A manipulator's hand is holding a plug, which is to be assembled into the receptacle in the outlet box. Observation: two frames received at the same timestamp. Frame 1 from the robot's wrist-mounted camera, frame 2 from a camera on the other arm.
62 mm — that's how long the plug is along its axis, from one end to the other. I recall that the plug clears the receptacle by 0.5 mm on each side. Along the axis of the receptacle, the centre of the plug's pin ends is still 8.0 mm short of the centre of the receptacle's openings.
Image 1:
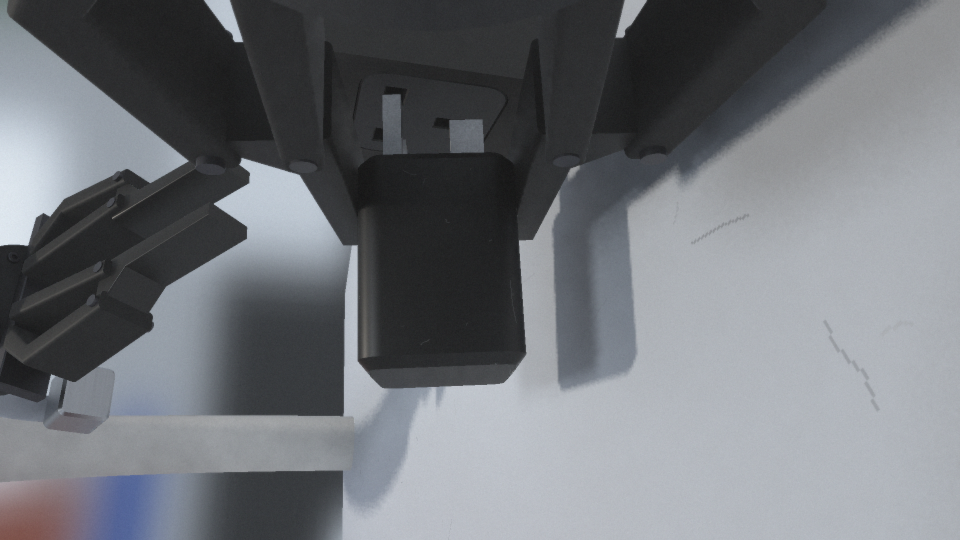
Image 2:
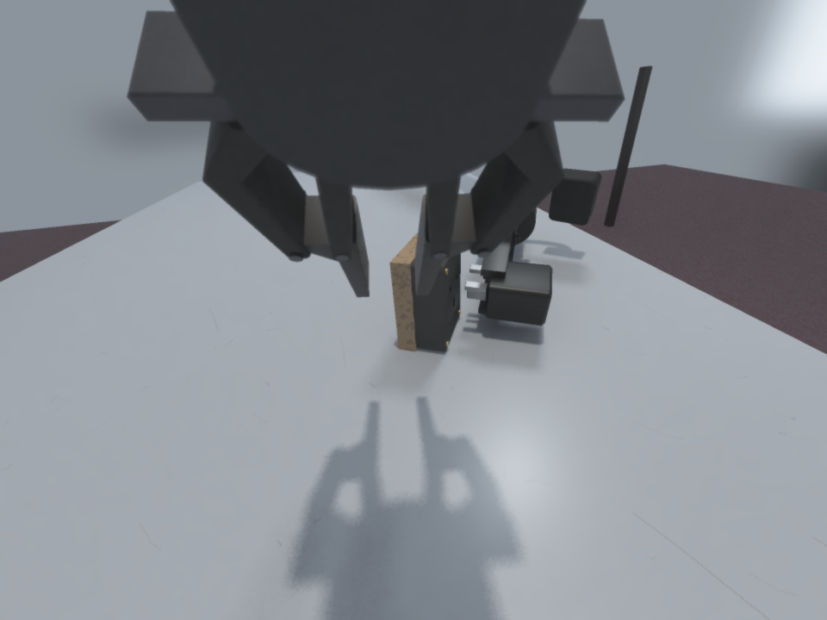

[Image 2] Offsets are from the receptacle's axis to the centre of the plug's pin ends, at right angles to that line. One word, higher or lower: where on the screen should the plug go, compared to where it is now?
lower
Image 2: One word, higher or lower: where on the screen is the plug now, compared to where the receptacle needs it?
higher
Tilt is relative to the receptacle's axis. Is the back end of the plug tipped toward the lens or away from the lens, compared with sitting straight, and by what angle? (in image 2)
Away from the lens, 2°
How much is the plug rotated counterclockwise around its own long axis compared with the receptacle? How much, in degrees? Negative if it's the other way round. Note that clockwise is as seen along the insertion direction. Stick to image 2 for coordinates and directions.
12
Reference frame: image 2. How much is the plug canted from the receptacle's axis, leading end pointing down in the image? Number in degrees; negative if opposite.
-2
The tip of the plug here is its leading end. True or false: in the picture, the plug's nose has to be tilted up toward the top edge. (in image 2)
False
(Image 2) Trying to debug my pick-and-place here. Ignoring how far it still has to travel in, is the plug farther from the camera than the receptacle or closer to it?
Farther
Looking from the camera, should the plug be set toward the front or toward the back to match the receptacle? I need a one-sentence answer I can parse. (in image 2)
It should be set toward the front.
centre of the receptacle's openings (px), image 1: (424, 121)
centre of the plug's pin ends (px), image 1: (435, 122)
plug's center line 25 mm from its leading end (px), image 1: (438, 218)
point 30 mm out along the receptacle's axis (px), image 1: (422, 227)
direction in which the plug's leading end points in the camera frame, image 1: [-0.05, -0.96, 0.27]
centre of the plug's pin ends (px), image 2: (467, 286)
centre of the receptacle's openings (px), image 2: (453, 293)
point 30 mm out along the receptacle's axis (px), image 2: (492, 297)
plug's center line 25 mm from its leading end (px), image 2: (498, 289)
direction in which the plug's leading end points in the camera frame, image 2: [-0.96, -0.14, 0.26]
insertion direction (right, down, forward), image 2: [-0.95, -0.11, 0.29]
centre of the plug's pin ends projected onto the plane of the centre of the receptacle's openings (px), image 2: (457, 285)
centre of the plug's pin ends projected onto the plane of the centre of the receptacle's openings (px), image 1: (435, 93)
